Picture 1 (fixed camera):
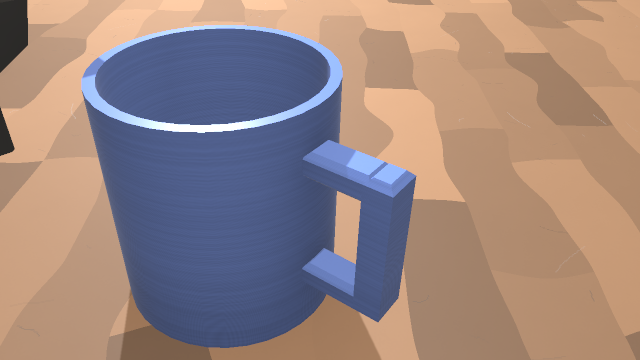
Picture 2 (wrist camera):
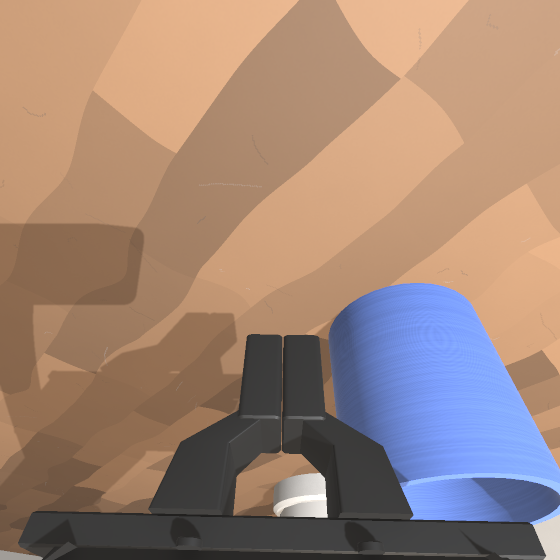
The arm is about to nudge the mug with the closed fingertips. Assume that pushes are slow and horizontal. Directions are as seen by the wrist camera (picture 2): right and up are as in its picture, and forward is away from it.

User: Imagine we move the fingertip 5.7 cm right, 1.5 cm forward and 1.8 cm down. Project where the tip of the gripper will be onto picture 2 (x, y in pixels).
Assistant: (443, 397)

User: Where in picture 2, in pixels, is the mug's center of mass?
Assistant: (416, 401)

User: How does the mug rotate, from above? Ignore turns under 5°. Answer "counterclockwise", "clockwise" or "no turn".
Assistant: clockwise
